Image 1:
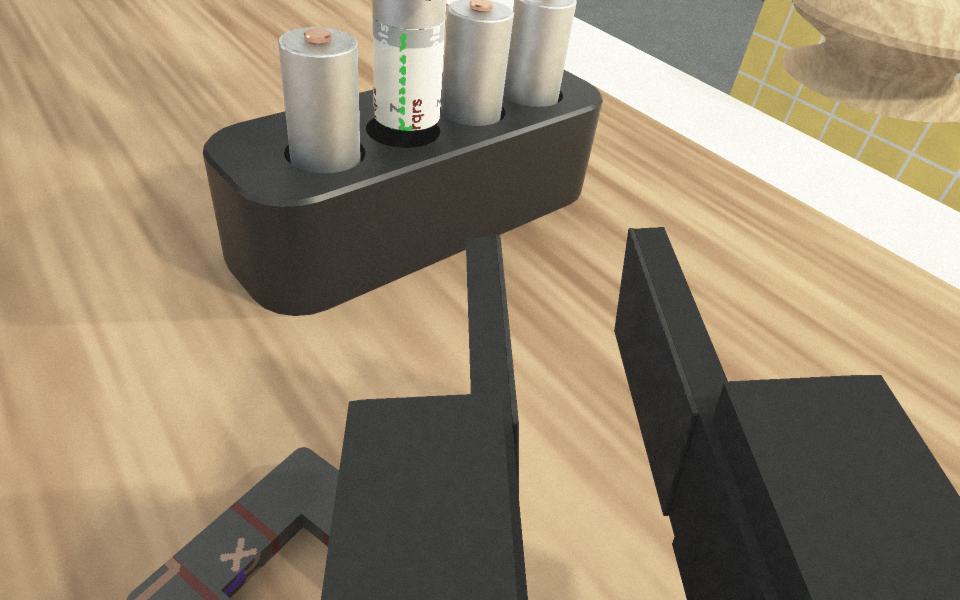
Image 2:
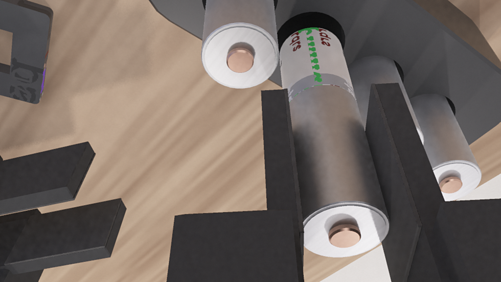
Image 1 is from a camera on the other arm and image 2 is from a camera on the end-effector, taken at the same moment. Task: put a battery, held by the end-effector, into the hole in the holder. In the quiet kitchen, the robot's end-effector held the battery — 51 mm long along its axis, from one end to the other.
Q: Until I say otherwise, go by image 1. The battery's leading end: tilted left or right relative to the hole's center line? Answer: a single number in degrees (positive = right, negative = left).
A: 0

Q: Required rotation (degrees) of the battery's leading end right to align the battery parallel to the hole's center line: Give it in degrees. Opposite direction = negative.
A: 0

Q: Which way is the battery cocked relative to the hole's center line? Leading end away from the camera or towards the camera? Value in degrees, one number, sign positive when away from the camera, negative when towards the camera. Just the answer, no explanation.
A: 0
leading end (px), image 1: (406, 116)
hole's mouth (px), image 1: (403, 129)
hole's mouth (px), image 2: (309, 43)
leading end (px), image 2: (310, 54)
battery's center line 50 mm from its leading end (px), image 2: (343, 232)
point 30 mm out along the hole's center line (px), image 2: (325, 130)
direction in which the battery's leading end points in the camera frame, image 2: [-0.02, -0.68, 0.73]
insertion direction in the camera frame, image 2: [-0.02, -0.68, 0.73]
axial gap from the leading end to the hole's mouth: 0.3 cm
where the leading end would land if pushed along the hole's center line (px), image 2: (309, 46)
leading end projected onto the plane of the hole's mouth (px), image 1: (406, 130)
